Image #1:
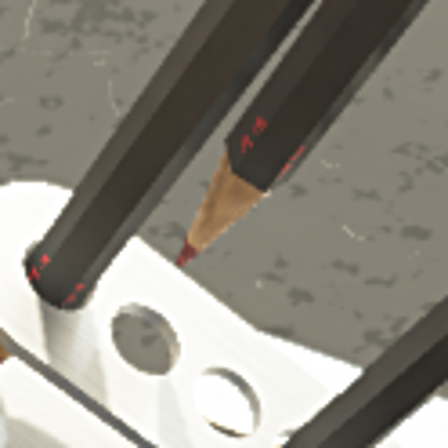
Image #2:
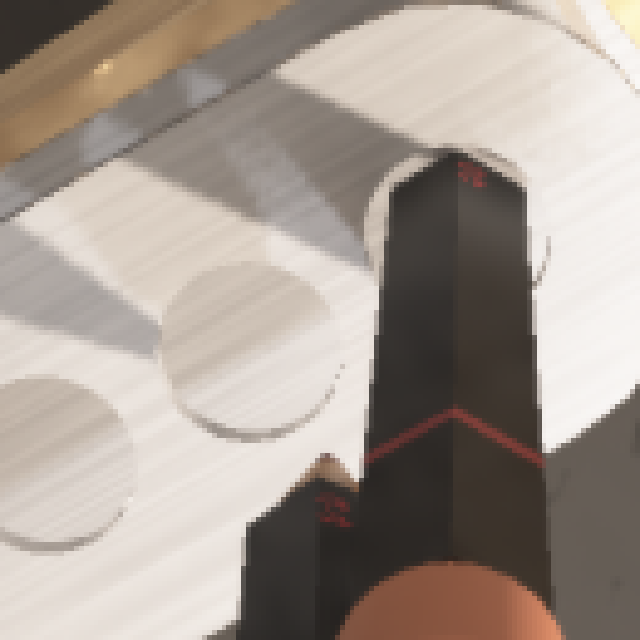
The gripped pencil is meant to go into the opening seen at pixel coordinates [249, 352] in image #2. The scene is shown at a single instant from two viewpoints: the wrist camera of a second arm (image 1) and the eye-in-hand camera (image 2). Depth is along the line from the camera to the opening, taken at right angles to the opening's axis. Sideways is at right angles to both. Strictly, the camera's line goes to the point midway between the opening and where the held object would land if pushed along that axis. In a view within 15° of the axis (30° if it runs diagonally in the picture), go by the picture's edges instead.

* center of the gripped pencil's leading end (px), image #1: (178, 264)
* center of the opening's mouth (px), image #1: (145, 339)
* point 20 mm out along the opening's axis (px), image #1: (220, 252)
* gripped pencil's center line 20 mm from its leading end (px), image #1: (253, 164)
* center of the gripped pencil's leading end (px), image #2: (327, 461)
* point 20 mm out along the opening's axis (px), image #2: (228, 441)
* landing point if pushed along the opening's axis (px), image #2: (332, 423)
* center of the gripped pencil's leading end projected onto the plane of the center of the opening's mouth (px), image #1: (149, 300)
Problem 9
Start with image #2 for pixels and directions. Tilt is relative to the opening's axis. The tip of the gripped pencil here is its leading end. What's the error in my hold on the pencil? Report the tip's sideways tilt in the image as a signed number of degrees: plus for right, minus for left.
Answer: -2°
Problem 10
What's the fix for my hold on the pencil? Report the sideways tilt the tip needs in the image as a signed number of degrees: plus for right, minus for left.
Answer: 2°
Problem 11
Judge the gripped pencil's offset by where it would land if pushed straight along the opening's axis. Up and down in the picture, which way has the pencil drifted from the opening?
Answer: Down
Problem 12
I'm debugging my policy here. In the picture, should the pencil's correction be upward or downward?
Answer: Upward
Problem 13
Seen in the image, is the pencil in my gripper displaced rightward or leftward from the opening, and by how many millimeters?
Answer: Rightward, 5.0 mm
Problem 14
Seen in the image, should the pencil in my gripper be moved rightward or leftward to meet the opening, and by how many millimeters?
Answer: Leftward, 5.0 mm
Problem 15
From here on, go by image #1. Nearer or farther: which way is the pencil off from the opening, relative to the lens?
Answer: Farther
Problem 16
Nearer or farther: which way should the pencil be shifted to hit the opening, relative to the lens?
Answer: Nearer
